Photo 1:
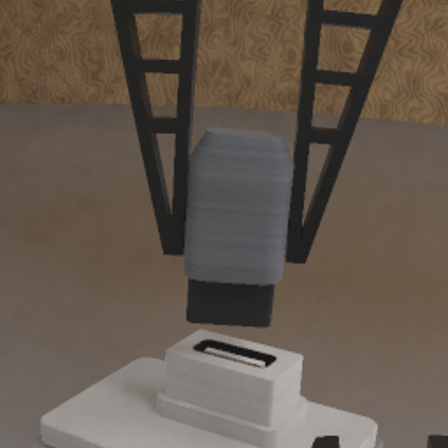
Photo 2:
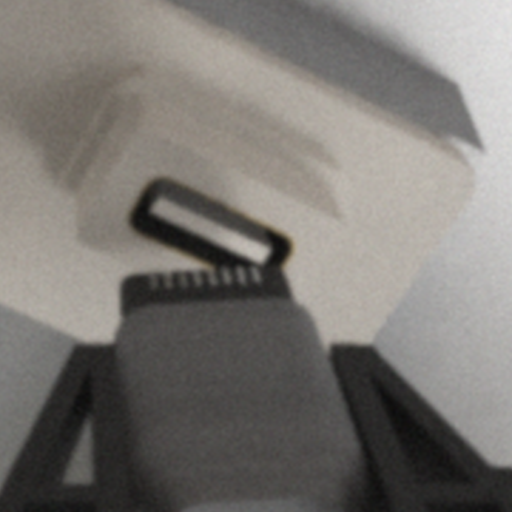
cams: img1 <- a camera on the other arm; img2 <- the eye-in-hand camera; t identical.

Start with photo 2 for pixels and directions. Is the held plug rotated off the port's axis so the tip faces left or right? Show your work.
Tip at (202, 295)
30 mm back along its center line: (236, 445)
If it were straight, that would be at (227, 441)
The difference has a component of 8.7 px right
At about 10.04 px/mm, that's 8.7 / 10.04 = 0.9 mm
Its rear end leans asin(0.9 / 30) = 2° that way, so its tip points left
So: left
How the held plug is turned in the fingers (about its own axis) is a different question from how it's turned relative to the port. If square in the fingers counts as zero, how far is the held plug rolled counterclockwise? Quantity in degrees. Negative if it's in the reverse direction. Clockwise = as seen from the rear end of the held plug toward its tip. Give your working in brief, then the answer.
Across its tip, its midline runs from (119, 300) to (286, 290)
Square in the fingers, that would run from (119, 296) to (285, 294)
So it's rolled about 3° counterclockwise
So: 3
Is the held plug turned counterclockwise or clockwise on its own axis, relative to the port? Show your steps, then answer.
Across its tip, its midline runs from (119, 300) to (286, 290)
Matched to the port, that would run from (129, 262) to (274, 326)
So it's rolled about 30° counterclockwise
So: counterclockwise
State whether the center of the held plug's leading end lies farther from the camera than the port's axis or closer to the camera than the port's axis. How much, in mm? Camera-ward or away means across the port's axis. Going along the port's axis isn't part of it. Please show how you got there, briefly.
Photo 2: tip at (202, 295), port at (211, 233)
Photo 1: tip at (228, 319), port at (234, 353)
Let g be the gap along the axis, d the offset away from photo 2's camera, and s the offset to the right in photo 2
s ≈ -2.4 mm
In photo 2 it looks 7.0 mm out along the axis: 0.46 g + 0.89 d + 0.01 s = 7.0
In photo 1 it looks 7.8 mm out along the axis: 0.91 g - 0.4 d + 0.08 s = 7.8
Solving: g = 10.0 mm, d = 2.7 mm
So: farther, 2.7 mm
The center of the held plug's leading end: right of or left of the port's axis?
left
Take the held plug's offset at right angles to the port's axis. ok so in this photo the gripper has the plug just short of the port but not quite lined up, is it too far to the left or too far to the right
too far to the left
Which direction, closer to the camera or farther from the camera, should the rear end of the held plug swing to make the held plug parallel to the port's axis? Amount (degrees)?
closer, 1°
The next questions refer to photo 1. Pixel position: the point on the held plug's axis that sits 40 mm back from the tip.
(243, 151)
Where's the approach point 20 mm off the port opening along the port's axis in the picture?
(238, 275)
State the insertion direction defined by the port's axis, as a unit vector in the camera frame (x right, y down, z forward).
[-0.08, 0.90, 0.42]
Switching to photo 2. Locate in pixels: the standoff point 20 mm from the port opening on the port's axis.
(227, 314)
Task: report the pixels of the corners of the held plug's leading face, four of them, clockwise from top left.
(118, 273), (286, 263), (285, 316), (120, 326)
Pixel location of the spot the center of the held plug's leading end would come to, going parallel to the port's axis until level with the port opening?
(196, 256)
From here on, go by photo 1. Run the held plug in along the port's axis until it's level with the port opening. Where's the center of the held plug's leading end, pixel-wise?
(226, 358)
